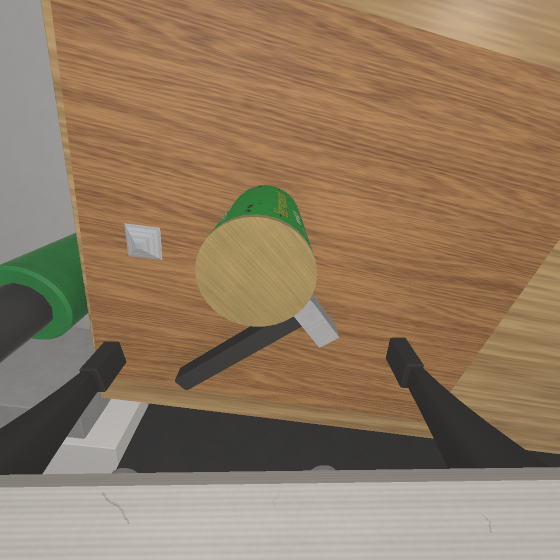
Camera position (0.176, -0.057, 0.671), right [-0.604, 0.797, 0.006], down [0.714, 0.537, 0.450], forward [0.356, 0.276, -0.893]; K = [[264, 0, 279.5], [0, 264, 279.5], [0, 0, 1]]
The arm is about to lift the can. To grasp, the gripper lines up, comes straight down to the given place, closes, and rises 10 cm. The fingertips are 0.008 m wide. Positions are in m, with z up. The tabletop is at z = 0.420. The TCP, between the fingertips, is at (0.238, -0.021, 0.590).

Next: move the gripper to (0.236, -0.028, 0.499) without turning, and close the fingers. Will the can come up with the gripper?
Yes

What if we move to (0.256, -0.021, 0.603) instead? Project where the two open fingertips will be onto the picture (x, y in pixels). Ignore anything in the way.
(88, 402) and (364, 399)

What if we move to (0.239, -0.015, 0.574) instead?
(154, 333) and (381, 330)

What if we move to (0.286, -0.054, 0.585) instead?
(16, 374) and (250, 371)
